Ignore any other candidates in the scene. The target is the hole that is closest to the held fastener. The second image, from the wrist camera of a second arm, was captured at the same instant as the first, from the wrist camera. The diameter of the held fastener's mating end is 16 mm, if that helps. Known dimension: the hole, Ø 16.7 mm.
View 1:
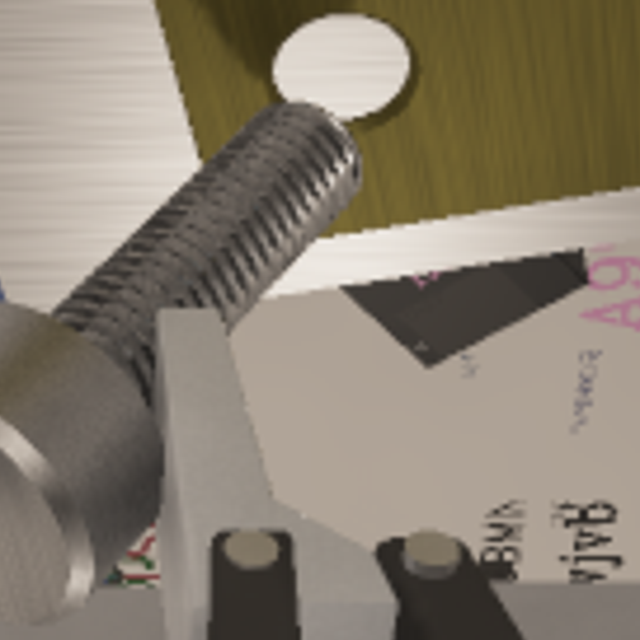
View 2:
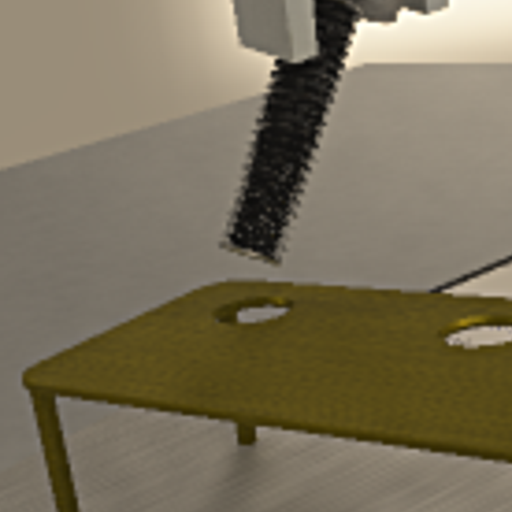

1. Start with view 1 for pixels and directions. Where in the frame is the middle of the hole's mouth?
[341, 76]
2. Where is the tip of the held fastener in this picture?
[307, 154]
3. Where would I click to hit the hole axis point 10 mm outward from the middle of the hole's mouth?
[345, 125]
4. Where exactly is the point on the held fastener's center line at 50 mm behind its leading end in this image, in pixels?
[83, 382]
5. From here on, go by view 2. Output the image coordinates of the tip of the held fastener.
[249, 256]
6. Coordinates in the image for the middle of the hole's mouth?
[252, 309]
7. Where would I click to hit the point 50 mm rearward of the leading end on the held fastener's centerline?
[319, 33]
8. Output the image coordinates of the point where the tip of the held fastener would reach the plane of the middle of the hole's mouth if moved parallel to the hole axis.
[256, 302]
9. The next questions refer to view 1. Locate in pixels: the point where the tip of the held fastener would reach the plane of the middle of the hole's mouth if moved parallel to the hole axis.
[304, 101]
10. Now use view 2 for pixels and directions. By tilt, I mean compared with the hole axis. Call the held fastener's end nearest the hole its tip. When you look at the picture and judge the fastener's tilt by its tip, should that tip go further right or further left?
The tip should go further right.
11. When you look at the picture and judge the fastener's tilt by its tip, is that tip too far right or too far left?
The tip is too far left.
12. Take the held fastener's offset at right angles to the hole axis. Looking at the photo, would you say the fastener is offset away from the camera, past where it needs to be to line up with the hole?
Yes
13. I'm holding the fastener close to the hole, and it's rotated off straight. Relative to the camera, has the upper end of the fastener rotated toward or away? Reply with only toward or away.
away
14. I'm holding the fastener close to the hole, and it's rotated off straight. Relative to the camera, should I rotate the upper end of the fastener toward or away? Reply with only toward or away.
toward
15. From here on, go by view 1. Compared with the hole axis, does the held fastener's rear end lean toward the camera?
Yes
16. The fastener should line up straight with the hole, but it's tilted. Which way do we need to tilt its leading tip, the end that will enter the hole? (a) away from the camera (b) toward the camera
b
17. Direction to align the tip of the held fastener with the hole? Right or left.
Right
